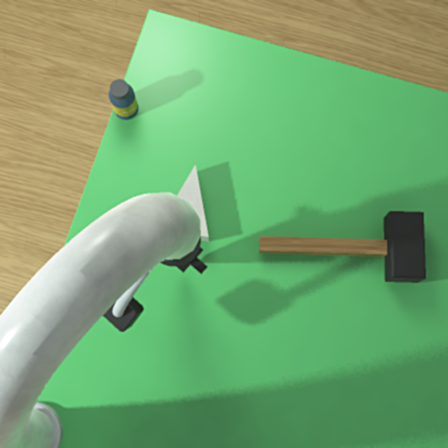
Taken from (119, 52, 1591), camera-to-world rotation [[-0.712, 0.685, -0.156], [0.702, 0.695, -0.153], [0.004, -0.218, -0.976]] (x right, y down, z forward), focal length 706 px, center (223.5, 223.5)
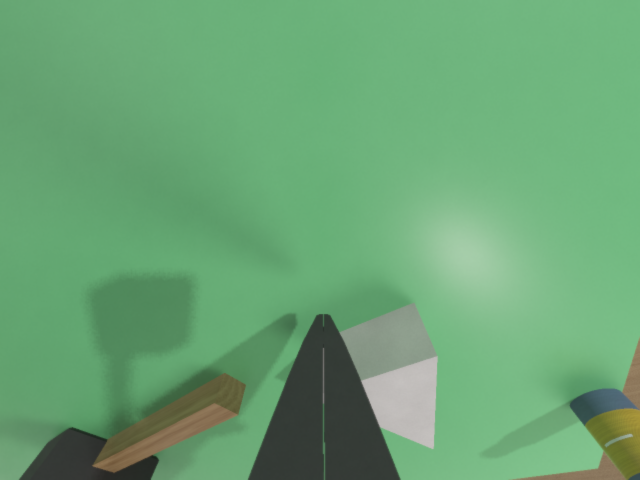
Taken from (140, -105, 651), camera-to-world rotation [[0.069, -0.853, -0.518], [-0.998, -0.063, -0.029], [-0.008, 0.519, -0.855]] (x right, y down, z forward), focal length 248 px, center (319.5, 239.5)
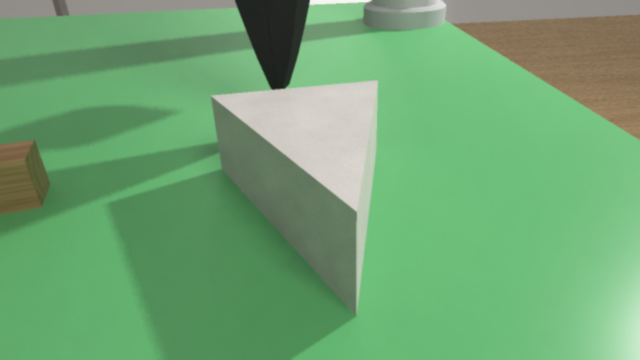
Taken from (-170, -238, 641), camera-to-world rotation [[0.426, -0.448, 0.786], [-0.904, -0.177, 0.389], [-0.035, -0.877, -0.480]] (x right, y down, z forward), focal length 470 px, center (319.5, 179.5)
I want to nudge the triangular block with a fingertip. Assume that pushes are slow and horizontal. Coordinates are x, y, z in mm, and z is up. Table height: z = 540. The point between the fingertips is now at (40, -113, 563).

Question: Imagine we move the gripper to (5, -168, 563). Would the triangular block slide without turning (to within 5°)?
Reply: No

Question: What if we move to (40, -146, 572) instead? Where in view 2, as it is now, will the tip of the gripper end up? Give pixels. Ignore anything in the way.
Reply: (390, 335)

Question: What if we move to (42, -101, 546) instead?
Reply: (302, 290)

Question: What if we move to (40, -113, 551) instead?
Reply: (323, 301)

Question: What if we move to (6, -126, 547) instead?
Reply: (339, 335)

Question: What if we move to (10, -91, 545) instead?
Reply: (284, 325)

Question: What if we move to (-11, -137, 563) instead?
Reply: (356, 376)
